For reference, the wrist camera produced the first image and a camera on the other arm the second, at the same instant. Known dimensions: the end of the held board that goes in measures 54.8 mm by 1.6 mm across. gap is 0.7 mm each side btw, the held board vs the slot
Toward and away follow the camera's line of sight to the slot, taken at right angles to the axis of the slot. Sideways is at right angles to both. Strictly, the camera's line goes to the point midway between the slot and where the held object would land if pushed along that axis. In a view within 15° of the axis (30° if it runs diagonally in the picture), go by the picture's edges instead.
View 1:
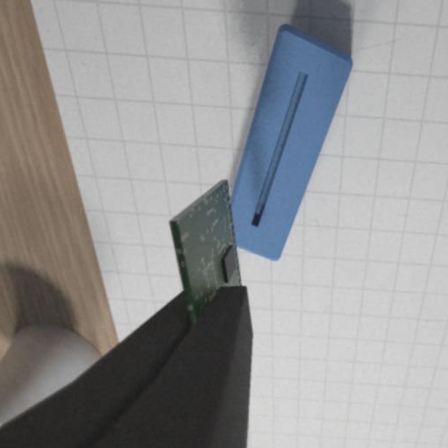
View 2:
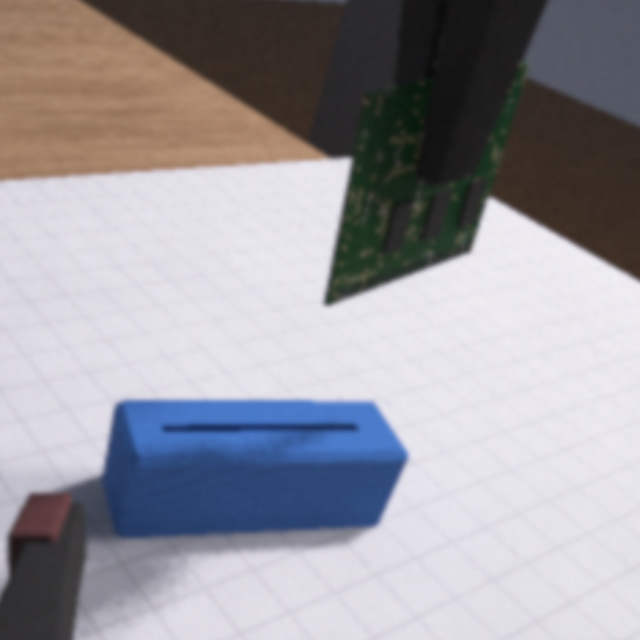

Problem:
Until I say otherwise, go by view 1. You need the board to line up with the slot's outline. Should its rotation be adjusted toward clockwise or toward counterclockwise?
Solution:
It should be adjusted toward clockwise.
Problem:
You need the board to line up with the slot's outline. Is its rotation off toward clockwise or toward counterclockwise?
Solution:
It's off toward counterclockwise.
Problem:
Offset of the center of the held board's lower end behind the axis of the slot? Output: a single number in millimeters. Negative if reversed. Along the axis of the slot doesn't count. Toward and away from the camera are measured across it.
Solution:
25.2
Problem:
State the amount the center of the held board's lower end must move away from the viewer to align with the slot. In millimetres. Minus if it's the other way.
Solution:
-25.2
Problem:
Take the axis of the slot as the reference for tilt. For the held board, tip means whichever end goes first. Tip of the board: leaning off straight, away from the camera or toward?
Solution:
Away
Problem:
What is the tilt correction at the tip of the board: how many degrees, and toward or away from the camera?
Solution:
6° toward the camera
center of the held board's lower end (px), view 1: [237, 273]
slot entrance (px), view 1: [276, 156]
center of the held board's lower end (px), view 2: [402, 277]
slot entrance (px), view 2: [263, 427]
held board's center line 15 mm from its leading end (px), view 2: [416, 221]
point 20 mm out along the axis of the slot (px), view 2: [282, 366]
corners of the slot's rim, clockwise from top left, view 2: [160, 424], [355, 423], [359, 430], [163, 432]
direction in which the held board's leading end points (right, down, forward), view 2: [-0.08, 0.80, 0.59]
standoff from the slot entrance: 45.8 mm
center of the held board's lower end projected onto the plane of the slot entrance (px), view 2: [347, 421]
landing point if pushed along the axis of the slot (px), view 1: [261, 223]
